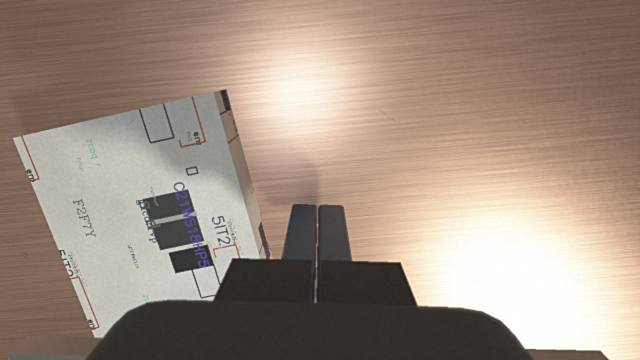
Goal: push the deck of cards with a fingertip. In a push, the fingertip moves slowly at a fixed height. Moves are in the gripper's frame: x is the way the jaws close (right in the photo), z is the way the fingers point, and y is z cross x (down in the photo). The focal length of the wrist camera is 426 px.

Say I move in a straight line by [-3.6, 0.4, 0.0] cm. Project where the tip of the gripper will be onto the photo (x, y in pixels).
[216, 231]

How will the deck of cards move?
It slides along with almost no turn.

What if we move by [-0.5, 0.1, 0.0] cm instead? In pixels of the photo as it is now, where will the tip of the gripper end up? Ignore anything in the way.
[304, 225]
